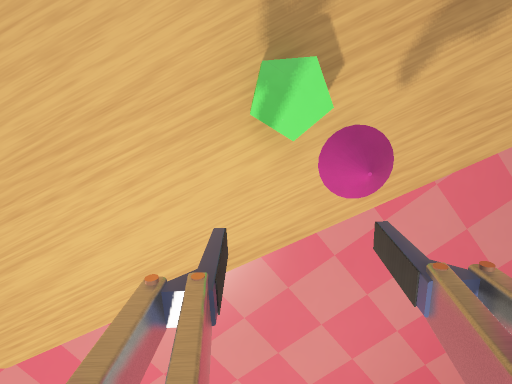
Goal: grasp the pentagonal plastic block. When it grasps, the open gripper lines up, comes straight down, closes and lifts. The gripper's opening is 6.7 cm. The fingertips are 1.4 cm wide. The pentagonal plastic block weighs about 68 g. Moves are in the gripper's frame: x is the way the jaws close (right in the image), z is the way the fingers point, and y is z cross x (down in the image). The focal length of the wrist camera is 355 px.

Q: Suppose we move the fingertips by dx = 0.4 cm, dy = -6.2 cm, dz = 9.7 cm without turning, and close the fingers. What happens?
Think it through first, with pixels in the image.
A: Open fingertips: (237, 92) and (338, 88)
Their height above the table: 1.9 cm
Way in: clear.
The fingers overlap it by 2.4 cm from their tips.
Width at the pads: 4.7 cm
Once gripped, the pads press on it about 20° from head-on.
Weight: about 68 g
Center of mass: (287, 95), 0.3 cm horizontally from the middle of where it's gripped
The pads can hold that.
Answer: It's held firmly, and lifts cleanly.

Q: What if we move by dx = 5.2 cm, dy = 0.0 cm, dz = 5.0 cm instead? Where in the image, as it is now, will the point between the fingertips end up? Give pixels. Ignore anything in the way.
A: (376, 198)

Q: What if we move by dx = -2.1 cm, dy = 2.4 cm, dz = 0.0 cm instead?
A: (257, 285)

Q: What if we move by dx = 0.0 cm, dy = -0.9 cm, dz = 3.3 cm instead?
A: (292, 196)

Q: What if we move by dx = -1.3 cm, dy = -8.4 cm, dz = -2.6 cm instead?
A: (270, 31)
